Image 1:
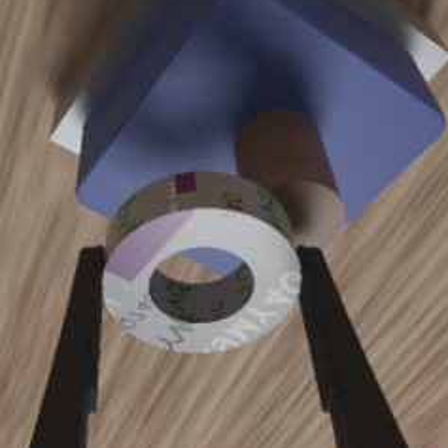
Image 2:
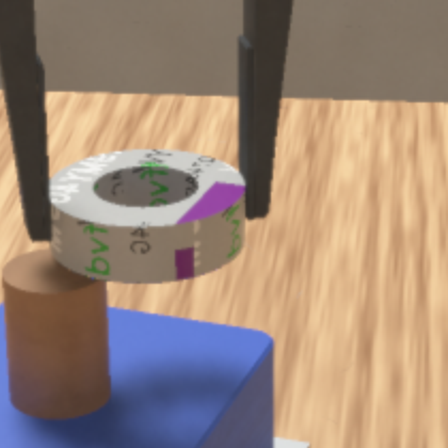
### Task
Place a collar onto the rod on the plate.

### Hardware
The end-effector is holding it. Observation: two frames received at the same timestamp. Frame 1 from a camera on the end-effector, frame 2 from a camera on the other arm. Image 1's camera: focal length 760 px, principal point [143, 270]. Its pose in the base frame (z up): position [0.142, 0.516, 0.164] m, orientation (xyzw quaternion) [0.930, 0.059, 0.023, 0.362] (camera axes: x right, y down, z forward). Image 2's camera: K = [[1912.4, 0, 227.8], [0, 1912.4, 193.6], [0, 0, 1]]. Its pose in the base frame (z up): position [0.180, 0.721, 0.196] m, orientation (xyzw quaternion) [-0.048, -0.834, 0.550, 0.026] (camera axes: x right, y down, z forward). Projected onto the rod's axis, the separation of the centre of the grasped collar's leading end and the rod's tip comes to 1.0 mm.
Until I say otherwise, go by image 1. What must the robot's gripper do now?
Move the collar 17.1 mm to the right and 1.3 mm nearer to the camera. Then guide it straight on.
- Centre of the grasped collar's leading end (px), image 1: [198, 247]
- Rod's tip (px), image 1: [295, 222]
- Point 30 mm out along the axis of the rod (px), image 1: [325, 354]
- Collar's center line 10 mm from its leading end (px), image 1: [201, 286]
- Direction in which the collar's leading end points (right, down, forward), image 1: [0.00, -0.68, 0.74]
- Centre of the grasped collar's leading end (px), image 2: [147, 241]
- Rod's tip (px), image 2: [54, 270]
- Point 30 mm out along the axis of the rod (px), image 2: [45, 97]
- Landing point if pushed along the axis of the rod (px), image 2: [147, 247]
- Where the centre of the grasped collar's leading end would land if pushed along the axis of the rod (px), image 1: [197, 243]

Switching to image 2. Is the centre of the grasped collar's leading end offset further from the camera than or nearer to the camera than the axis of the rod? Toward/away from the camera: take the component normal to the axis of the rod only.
Further

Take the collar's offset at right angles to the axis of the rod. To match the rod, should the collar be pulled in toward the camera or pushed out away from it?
Pulled in
